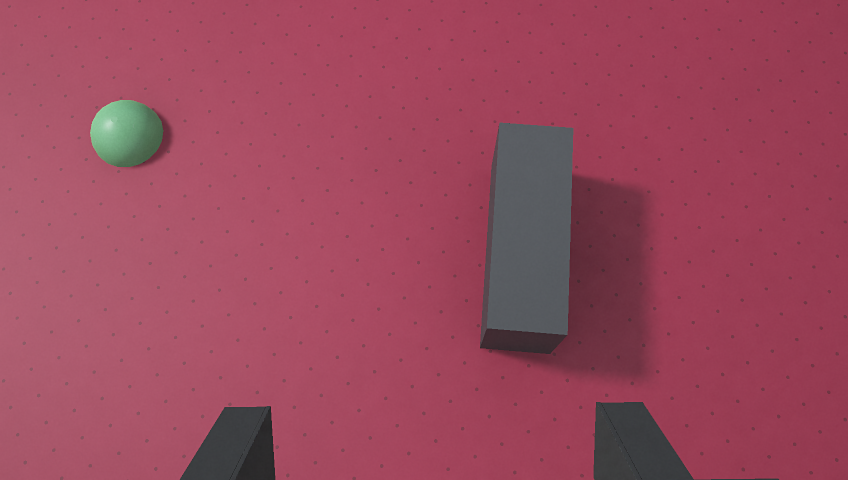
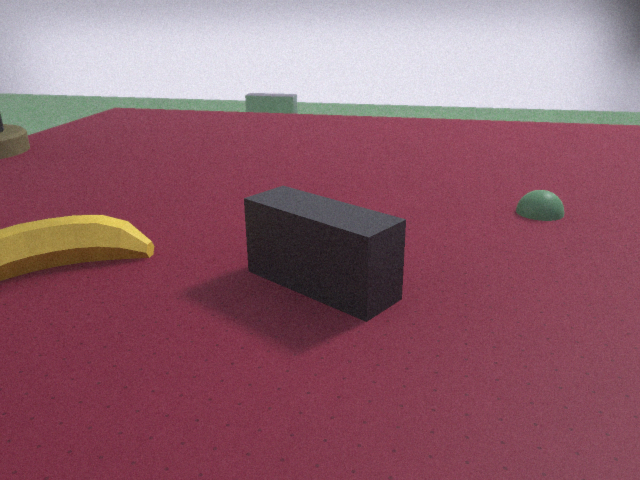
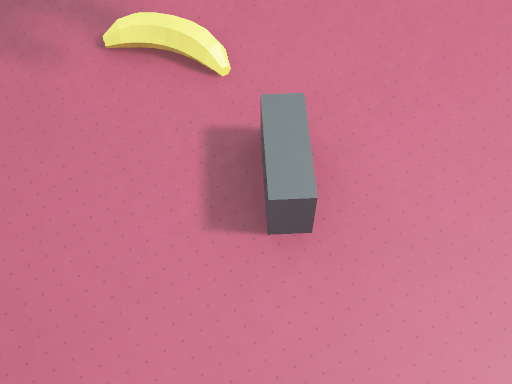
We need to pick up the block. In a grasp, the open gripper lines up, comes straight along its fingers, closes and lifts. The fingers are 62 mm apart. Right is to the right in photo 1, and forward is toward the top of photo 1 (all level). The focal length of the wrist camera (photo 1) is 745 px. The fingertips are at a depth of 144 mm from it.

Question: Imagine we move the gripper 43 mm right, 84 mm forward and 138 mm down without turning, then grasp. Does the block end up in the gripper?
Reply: Yes
